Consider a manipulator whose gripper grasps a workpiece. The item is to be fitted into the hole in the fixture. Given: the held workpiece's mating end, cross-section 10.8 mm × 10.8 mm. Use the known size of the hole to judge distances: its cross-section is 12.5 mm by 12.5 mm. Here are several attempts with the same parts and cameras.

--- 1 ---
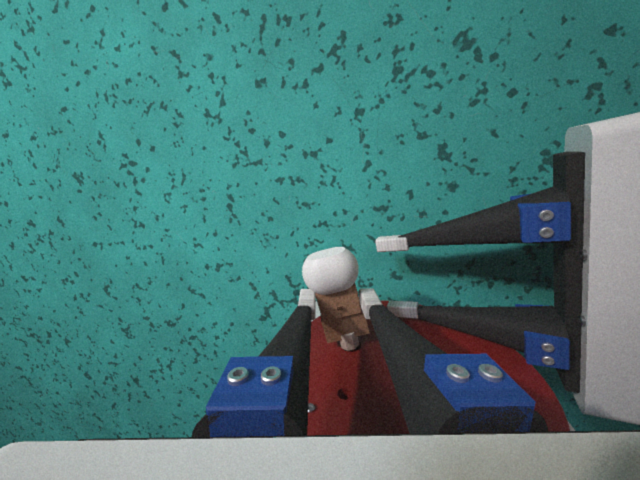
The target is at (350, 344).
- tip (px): (350, 344)
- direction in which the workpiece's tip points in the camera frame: [0.26, 0.94, 0.22]

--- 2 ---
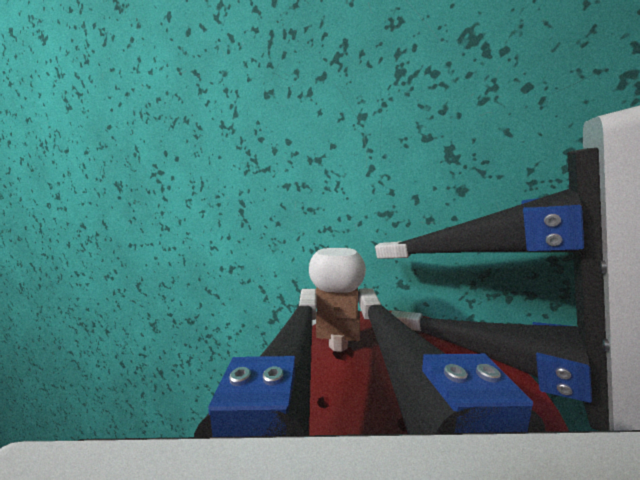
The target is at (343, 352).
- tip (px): (338, 345)
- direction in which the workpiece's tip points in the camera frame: [0.04, 0.97, 0.23]

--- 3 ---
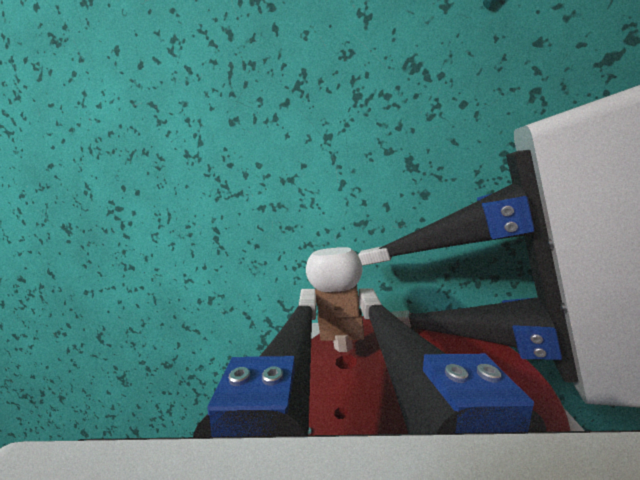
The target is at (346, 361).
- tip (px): (343, 346)
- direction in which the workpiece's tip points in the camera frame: [0.13, 0.97, 0.18]

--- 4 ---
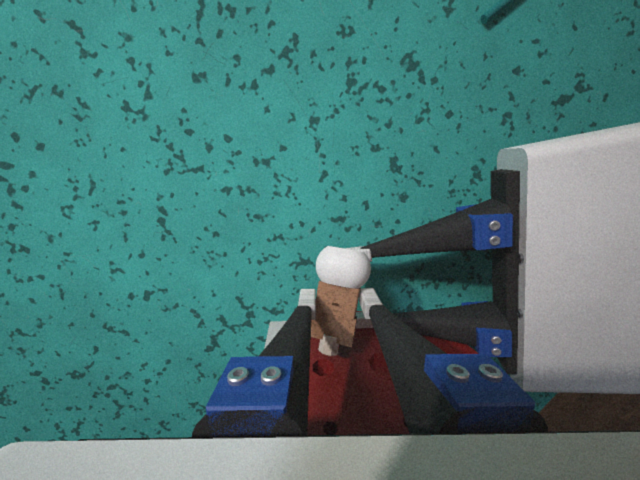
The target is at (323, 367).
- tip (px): (328, 351)
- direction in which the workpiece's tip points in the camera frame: [-0.17, 0.98, -0.05]

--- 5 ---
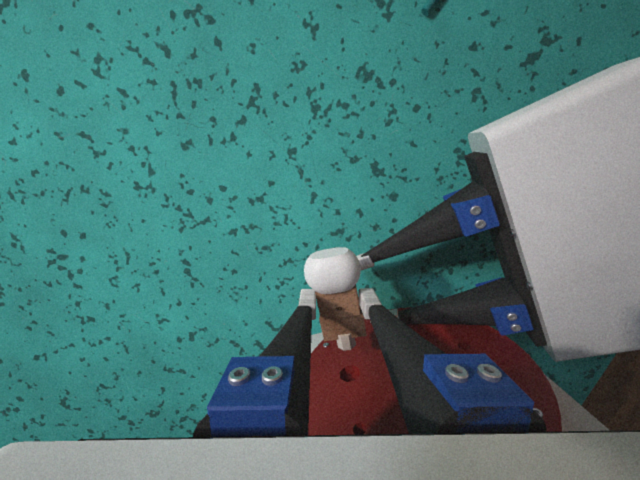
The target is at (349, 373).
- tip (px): (347, 344)
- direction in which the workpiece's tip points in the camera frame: [0.20, 0.95, 0.24]

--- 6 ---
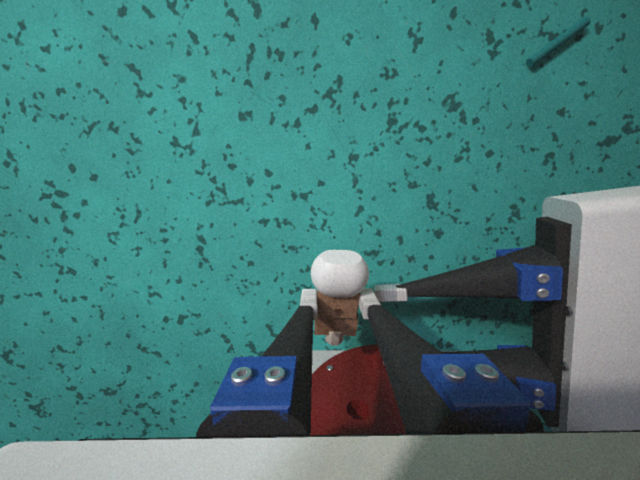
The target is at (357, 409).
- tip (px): (334, 338)
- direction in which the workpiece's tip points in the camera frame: [-0.04, 0.90, 0.43]

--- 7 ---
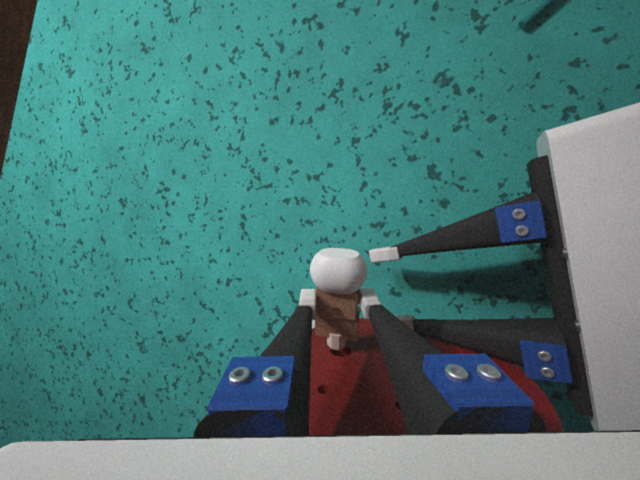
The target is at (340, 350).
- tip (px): (336, 343)
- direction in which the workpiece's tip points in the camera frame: [0.00, 0.96, 0.29]

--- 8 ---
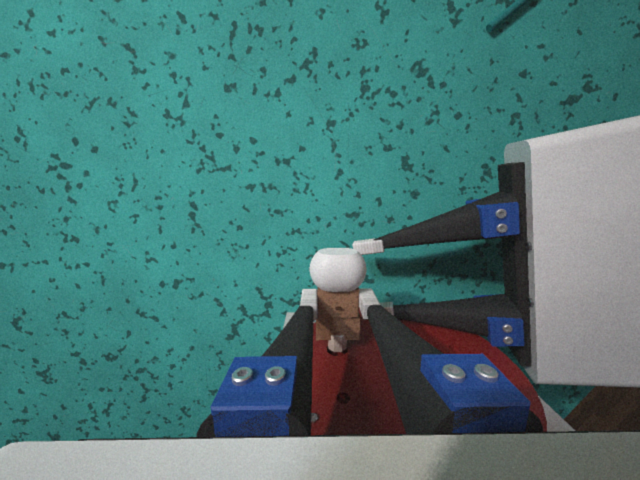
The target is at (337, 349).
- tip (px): (337, 346)
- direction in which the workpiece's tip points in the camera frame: [0.01, 0.98, 0.21]
